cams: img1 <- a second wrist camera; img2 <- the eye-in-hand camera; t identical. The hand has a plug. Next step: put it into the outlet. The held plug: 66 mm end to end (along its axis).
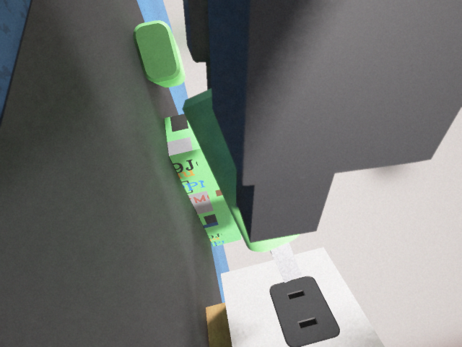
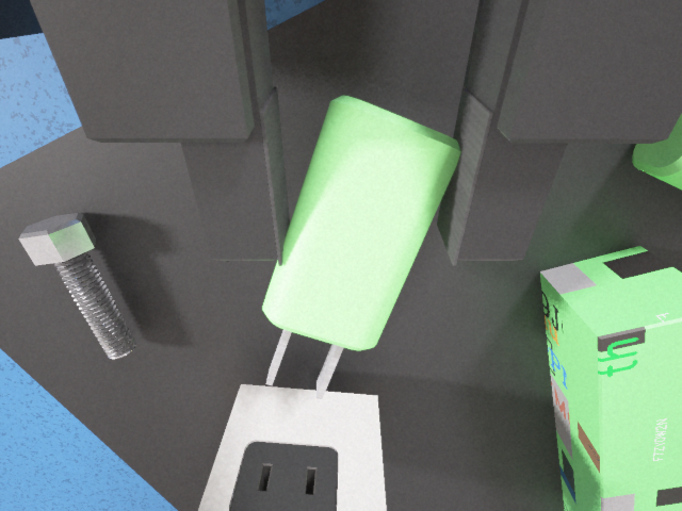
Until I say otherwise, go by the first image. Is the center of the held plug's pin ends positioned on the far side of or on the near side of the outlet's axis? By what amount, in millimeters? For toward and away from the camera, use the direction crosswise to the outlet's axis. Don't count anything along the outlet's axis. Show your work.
The first image: tip at [286, 266], outlet at [301, 308]
The second image: tip at [294, 384], outlet at [287, 478]
Let g be the gap along the axis, d the offset away from the first image's camera, and s the offset to the right in the first image
s ≈ -5.0 mm
In the first image it looks 13.0 mm out along the axis: 0.47 g + 0.88 d + 0.04 s = 13.0
In the second image it looks 20.4 mm out along the axis: 0.52 g - 0.36 d - 0.77 s = 20.4
Solving: g = 30.8 mm, d = -1.5 mm
Final answer: near side, 1.5 mm
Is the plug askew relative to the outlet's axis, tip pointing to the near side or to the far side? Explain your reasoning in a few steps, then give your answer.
Tip at [286, 266]
10 mm back along its center line: [277, 245]
If it were straight, that would be at [285, 248]
The difference has a component of 4.2 px to the far side
At about 2.31 px/mm, that's 4.2 / 2.31 = 1.8 mm
Its back end leans asin(1.8 / 10) = 10° that way, so its tip points to the near side
Final answer: near side
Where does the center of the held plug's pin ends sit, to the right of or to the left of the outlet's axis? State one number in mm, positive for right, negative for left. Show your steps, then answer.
Tip at [286, 266], outlet at [301, 308]
Gap along the axis ≈ 31.0 mm
Pushed straight in, it lands at [289, 310]
Its miss has a component of 12.0 px left
Scale that way ≈ 2.39 px/mm
Offset = 12.0 / 2.39 = 5.0 mm
Final answer: -5.0
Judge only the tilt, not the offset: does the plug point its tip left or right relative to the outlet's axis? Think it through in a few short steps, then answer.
Tip at [286, 266]
10 mm back along its center line: [277, 245]
If it were straight, that would be at [285, 248]
The difference has a component of 7.6 px left
At about 2.94 px/mm, that's 7.6 / 2.94 = 2.6 mm
Its back end leans asin(2.6 / 10) = 15° that way, so its tip points right
Final answer: right
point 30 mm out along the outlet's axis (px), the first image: [300, 265]
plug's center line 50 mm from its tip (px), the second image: [367, 196]
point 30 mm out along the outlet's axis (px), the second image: [290, 404]
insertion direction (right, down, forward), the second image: [-0.09, 0.87, 0.48]
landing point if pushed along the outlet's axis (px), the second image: [291, 461]
